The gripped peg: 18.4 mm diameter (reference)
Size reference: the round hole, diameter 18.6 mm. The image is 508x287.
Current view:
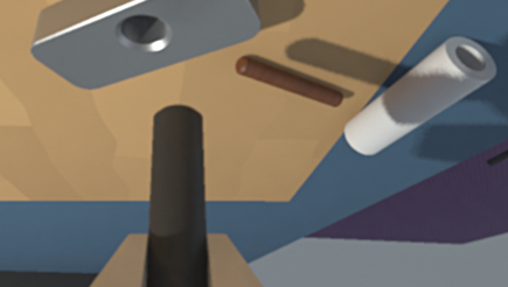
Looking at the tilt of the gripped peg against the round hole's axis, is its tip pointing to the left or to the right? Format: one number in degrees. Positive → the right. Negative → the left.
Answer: 0.0
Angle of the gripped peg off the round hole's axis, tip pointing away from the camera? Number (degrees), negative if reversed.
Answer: 0.0
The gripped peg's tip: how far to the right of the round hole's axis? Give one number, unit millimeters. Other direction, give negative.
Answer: 14.1
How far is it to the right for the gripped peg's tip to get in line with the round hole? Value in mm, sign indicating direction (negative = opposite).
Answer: -14.1
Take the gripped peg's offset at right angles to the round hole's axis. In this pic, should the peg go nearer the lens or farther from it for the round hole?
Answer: Nearer
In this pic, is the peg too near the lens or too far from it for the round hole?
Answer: Too far
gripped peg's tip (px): (178, 113)
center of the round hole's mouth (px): (143, 34)
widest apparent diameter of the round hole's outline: 47 px
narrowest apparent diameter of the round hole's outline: 30 px
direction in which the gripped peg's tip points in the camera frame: [0.00, -0.84, 0.54]
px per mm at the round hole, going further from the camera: 1.6
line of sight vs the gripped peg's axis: 61.9°
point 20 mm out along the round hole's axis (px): (141, 76)
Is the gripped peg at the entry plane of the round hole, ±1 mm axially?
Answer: no
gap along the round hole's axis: 31.5 mm
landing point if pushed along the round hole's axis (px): (178, 46)
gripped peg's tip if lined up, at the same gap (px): (139, 103)
